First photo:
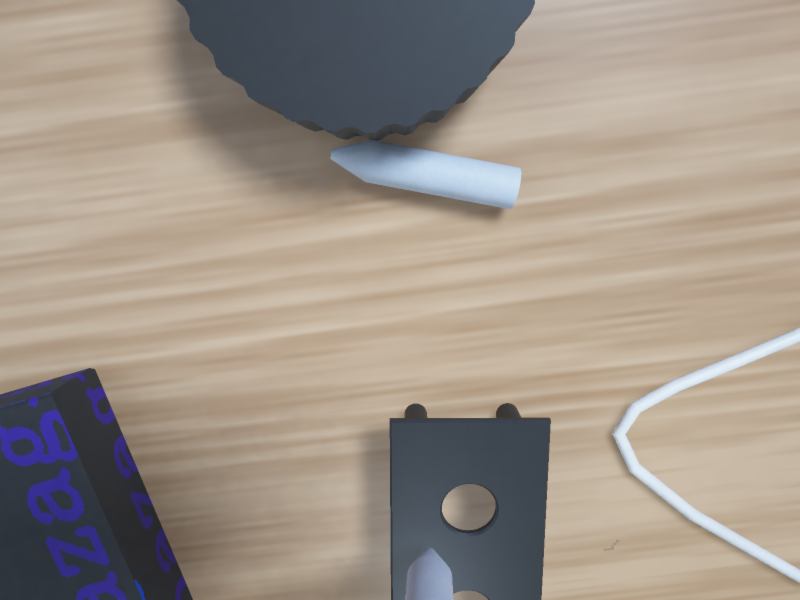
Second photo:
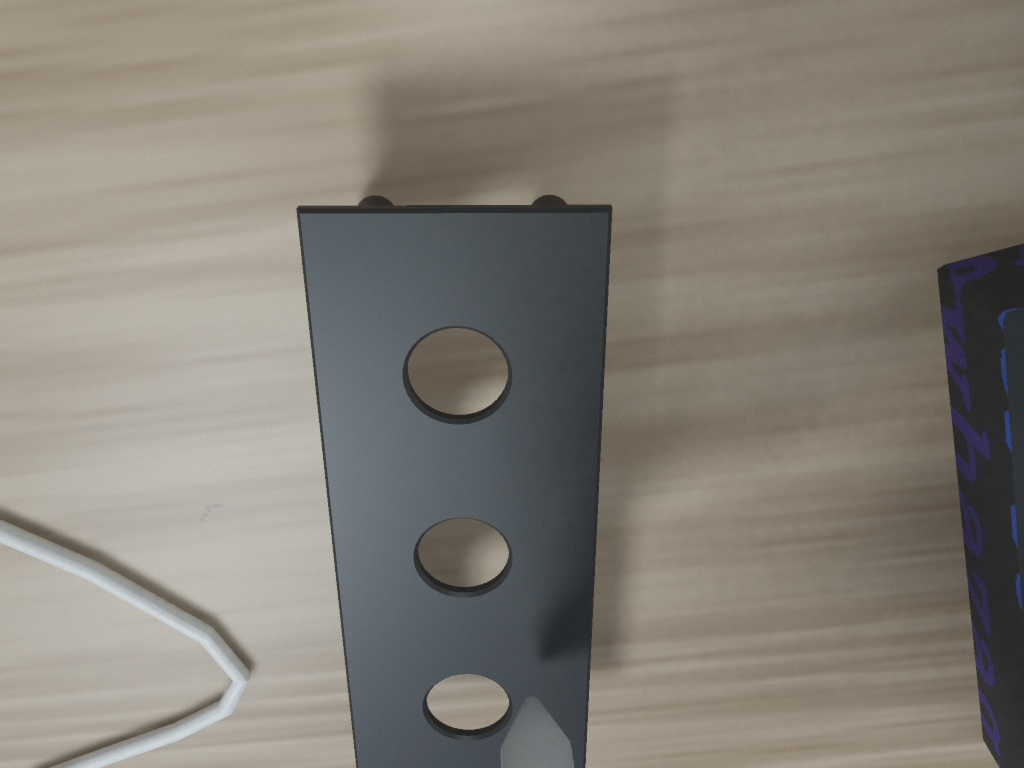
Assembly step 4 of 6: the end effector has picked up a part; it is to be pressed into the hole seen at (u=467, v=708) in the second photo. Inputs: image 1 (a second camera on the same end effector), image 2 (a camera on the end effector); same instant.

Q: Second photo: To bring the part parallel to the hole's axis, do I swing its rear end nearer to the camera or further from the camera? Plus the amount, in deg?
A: nearer, 1 deg

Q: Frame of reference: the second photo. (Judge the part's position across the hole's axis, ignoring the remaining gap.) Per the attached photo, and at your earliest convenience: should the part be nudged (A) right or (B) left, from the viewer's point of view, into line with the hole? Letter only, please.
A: B

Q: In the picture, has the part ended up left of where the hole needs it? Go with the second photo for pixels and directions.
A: No

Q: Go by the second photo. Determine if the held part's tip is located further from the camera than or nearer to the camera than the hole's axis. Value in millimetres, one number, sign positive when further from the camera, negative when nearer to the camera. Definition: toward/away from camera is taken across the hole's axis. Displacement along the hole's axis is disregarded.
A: -6.2

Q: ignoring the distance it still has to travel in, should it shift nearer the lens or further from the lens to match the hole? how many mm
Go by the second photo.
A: further from the lens, 6.2 mm

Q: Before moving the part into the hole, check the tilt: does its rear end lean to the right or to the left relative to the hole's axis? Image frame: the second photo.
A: right

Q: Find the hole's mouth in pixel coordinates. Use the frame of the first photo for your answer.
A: [469, 510]

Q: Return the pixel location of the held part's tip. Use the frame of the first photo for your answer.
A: [429, 552]

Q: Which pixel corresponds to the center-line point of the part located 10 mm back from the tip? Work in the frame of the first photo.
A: [429, 586]

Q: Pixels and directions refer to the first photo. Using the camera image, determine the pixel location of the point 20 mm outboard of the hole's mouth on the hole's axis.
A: [482, 575]

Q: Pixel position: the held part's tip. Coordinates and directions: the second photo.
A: [531, 702]

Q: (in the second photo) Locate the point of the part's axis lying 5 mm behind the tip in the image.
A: [534, 734]

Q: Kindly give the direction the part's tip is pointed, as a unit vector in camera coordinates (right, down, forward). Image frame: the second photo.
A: [-0.05, -0.45, 0.89]

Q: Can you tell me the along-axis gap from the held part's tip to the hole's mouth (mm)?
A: 5.0 mm

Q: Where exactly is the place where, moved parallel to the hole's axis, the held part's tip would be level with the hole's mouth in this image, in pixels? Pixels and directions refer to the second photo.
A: [530, 673]

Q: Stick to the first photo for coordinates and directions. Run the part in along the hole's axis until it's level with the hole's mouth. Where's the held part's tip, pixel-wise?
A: [428, 537]

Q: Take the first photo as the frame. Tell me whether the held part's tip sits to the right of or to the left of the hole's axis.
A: left

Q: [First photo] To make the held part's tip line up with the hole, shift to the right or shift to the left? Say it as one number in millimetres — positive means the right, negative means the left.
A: 8.9
